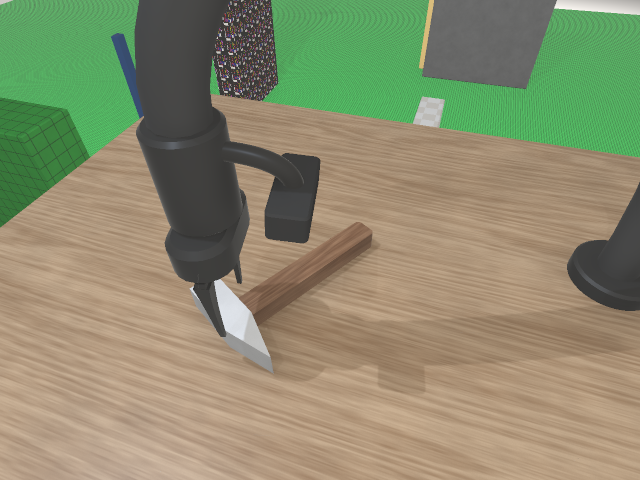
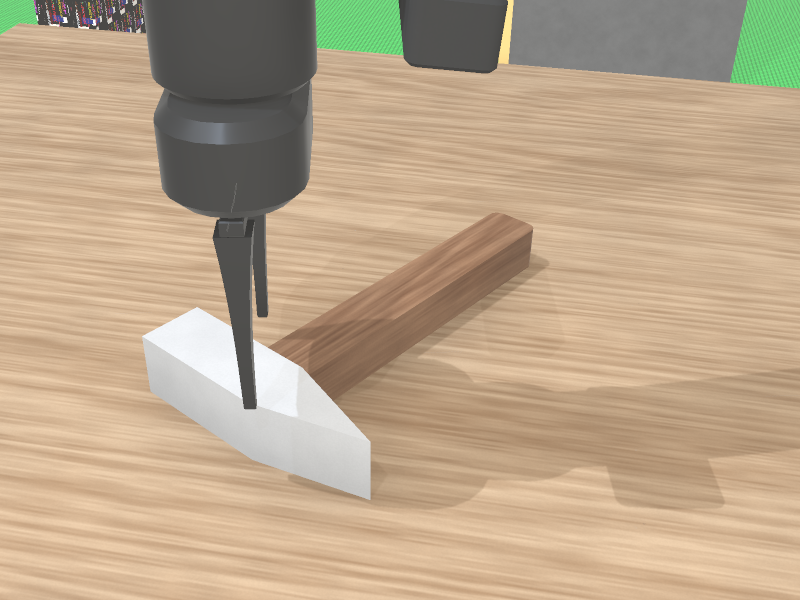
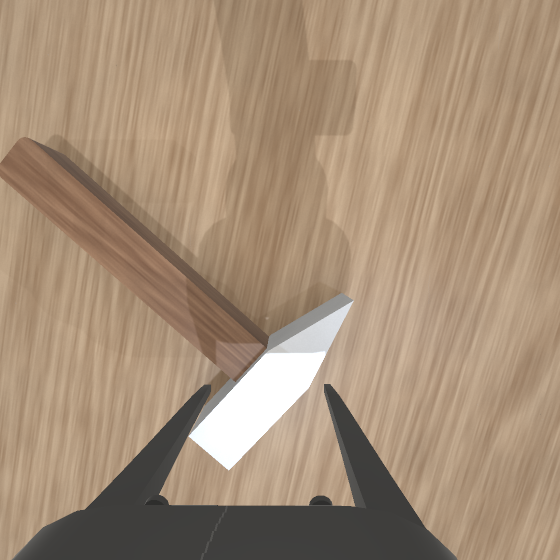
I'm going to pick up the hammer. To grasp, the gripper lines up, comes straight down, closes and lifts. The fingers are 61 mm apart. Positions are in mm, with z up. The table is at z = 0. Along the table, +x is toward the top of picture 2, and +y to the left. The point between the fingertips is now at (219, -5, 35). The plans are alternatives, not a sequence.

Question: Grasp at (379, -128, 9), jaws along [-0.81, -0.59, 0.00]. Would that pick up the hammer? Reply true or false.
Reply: false

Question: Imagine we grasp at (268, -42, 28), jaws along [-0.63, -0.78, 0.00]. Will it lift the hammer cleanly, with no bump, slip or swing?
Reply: No

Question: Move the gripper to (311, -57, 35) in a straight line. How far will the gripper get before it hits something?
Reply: All the way
